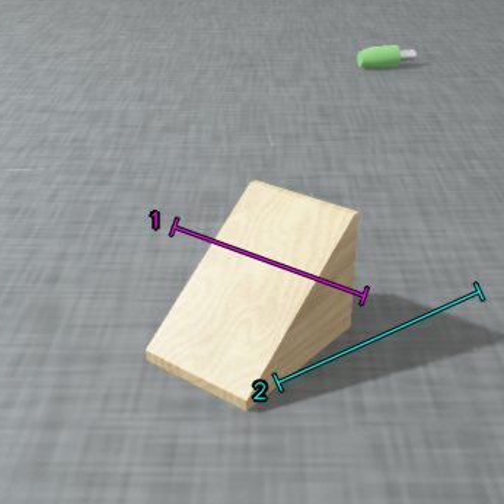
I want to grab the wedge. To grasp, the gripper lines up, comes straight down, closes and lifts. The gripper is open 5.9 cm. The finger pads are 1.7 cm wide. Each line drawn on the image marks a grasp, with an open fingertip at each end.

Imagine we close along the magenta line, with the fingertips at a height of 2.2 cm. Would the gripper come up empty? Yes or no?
No
